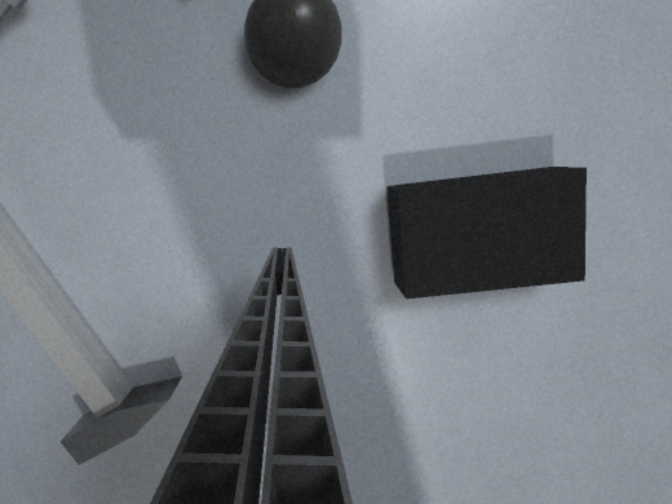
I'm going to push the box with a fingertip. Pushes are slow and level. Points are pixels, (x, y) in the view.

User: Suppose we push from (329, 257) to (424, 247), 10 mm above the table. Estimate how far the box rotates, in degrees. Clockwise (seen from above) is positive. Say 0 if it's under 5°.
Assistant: 0
